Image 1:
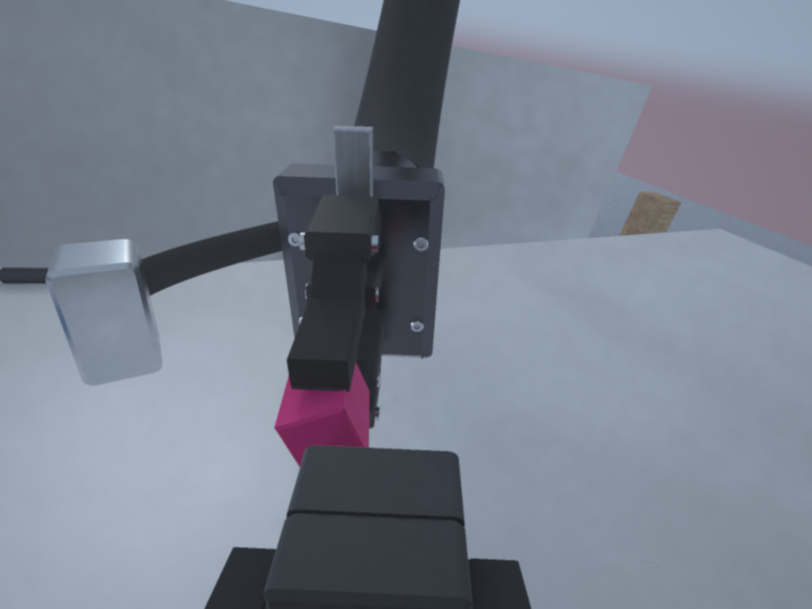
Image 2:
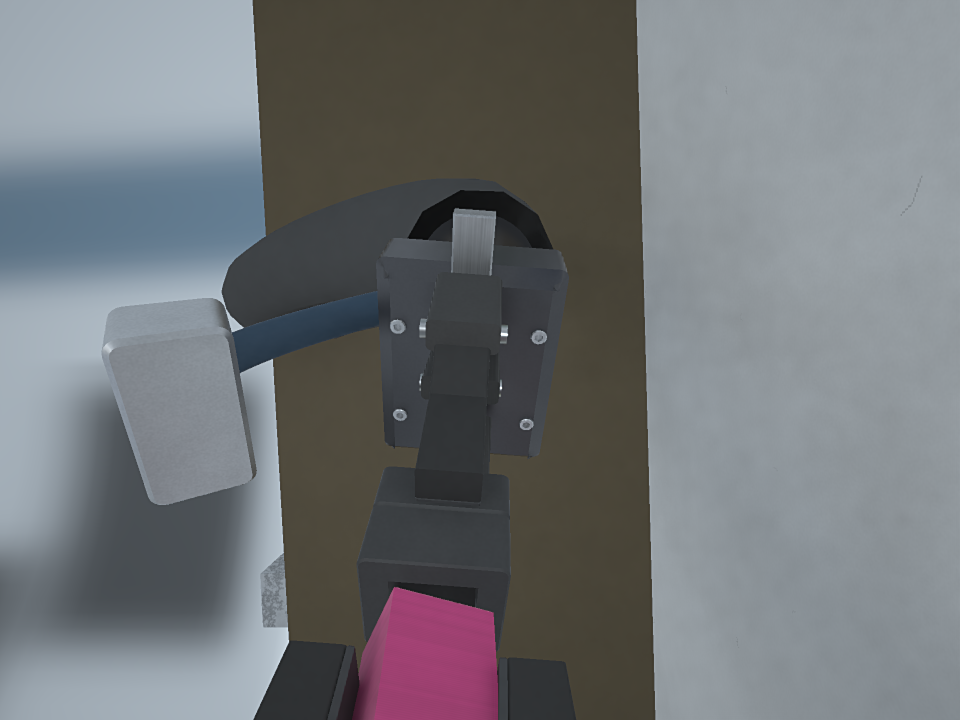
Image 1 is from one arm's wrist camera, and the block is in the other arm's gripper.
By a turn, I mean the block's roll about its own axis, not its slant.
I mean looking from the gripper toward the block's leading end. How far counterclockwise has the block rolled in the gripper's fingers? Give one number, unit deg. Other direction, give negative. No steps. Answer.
-19

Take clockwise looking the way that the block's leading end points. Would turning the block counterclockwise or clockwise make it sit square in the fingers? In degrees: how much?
counterclockwise, 19 degrees

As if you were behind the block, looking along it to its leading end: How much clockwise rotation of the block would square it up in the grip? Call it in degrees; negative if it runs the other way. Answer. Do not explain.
-19
